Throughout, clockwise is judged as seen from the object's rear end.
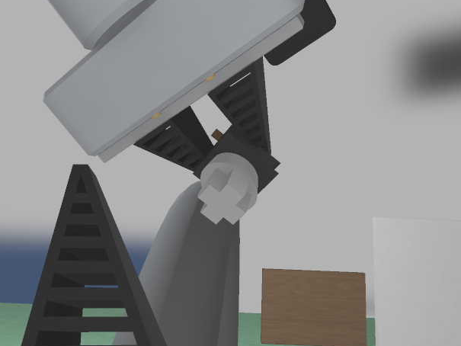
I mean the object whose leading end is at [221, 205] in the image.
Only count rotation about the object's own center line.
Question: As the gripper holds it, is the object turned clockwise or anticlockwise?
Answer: clockwise
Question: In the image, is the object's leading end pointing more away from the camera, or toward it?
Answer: toward
